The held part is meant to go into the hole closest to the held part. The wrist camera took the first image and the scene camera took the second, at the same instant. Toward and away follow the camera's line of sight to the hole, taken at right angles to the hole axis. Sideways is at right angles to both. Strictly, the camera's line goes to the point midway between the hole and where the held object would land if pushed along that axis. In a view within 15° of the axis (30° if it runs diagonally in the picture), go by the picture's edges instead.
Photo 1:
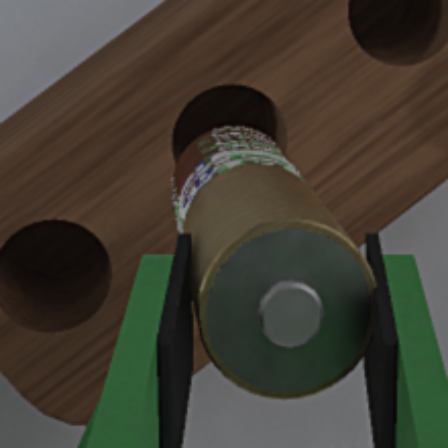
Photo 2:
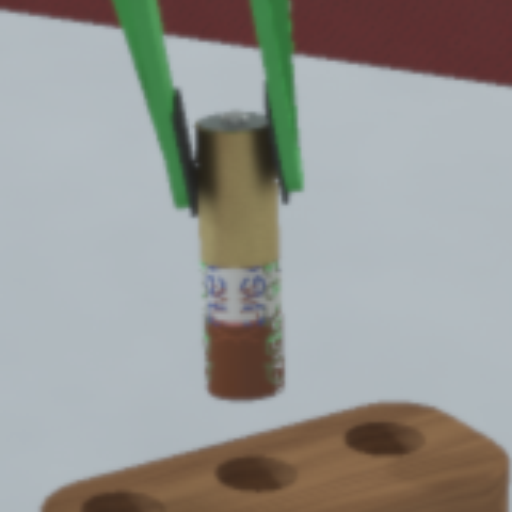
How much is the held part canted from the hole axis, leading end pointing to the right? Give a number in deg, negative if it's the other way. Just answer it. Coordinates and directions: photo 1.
0

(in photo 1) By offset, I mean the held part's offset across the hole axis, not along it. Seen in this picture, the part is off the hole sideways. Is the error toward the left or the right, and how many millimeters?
Toward the left, 2 mm

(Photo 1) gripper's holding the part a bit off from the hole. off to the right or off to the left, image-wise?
to the left

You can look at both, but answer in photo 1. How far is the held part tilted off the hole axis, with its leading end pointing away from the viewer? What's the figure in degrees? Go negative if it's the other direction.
6
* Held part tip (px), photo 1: (232, 186)
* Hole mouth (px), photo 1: (230, 141)
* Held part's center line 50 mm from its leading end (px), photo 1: (289, 311)
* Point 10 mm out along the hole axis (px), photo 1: (241, 161)
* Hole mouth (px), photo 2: (256, 473)
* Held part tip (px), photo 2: (245, 390)
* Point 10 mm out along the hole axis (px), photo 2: (257, 424)
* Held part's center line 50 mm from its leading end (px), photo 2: (234, 121)
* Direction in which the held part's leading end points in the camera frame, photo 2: [0.05, 0.94, 0.32]
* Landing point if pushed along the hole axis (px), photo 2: (244, 475)
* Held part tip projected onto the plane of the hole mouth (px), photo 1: (213, 149)

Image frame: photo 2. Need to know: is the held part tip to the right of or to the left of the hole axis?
Left
